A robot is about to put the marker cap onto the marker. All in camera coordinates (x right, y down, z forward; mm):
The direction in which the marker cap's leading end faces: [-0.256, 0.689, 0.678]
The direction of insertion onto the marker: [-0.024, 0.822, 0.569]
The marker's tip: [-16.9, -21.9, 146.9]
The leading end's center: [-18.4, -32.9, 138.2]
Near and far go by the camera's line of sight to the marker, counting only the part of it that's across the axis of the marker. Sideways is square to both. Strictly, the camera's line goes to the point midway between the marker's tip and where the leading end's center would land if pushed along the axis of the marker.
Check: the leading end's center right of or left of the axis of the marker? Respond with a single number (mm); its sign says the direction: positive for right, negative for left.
-1.9
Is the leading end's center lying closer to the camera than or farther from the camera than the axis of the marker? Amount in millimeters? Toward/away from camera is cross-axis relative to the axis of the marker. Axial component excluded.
Closer, 0.6 mm
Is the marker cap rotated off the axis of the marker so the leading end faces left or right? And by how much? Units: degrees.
Left, 12.2 deg
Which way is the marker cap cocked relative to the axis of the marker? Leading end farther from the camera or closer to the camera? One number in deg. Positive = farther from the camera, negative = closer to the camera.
11.3
